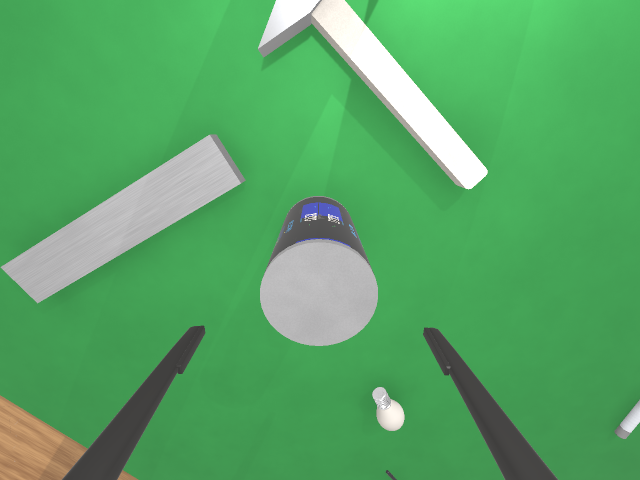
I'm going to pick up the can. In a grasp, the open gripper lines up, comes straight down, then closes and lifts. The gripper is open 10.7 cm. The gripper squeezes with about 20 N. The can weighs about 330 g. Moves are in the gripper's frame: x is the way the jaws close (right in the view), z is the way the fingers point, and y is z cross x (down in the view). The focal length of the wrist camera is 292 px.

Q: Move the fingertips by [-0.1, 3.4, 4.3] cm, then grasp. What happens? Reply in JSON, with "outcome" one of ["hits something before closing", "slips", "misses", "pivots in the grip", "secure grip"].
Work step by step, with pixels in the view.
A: Open fingertips: [233, 331] and [392, 332]
Their height above the table: 10.1 cm
Way in: clear.
Between the pads: nothing. They close 0.4 cm to the side of it.
Answer: {"outcome": "misses"}
